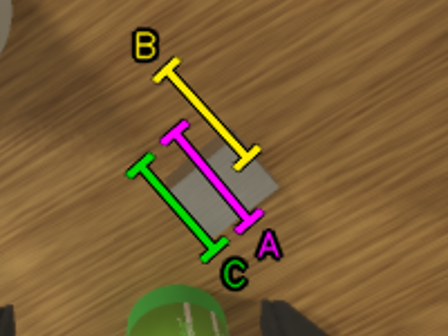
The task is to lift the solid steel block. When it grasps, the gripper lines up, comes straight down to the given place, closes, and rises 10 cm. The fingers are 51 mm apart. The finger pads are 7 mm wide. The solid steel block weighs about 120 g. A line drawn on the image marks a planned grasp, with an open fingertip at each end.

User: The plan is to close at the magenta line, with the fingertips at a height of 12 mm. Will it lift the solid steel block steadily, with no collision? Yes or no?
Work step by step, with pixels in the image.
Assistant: Open fingertips: (174, 132) and (249, 221)
Way in: clear.
The fingers overlap it by 4 mm from their tips.
Width at the pads: 28 mm
Once gripped, the pads press on it head-on.
Weight: about 120 g
Center of mass: (220, 182), 1 mm horizontally from the middle of where it's gripped
The pads can hold that.
Answer: Yes
